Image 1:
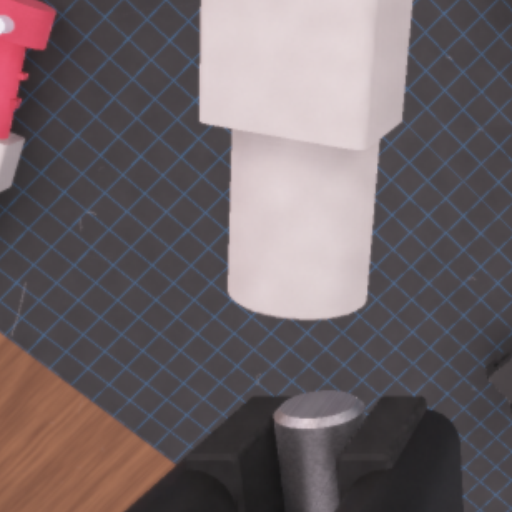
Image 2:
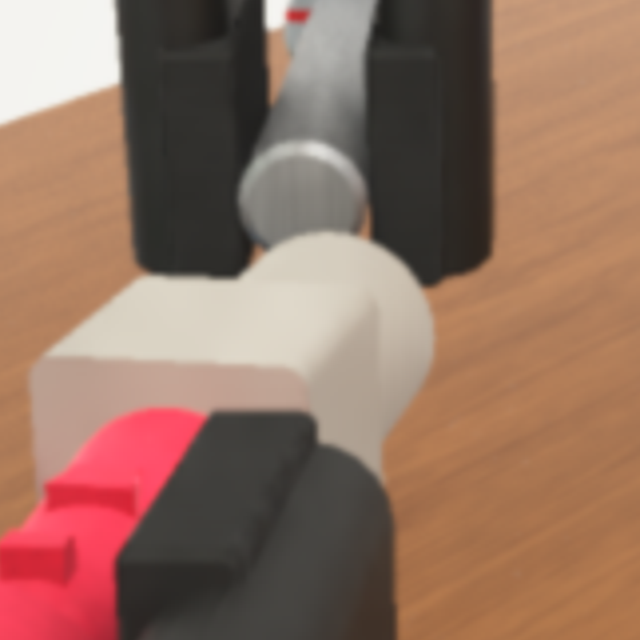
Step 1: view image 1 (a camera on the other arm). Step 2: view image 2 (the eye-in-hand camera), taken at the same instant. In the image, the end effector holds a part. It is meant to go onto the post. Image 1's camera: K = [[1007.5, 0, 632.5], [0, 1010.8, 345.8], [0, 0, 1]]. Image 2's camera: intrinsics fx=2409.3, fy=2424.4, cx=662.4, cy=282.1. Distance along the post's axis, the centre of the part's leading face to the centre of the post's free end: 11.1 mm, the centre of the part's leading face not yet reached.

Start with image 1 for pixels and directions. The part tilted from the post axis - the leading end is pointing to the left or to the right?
Left
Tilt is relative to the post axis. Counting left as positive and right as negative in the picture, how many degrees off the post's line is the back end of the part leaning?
-9°
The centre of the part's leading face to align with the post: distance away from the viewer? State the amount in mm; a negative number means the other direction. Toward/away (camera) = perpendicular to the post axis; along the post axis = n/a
-7
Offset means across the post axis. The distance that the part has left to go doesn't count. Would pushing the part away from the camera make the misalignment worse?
Yes
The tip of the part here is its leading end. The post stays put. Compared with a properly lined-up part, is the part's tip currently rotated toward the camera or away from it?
The tip is rotated 6° away from the camera.
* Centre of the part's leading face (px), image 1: (298, 295)
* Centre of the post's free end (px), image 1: (318, 404)
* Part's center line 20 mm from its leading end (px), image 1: (307, 126)
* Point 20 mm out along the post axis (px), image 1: (299, 233)
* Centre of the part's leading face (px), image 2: (334, 331)
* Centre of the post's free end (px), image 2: (302, 206)
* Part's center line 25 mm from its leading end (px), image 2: (238, 440)
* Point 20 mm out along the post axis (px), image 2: (277, 287)
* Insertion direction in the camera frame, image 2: [-0.05, -0.32, 0.95]
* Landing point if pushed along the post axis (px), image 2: (345, 284)
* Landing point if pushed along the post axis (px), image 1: (308, 383)
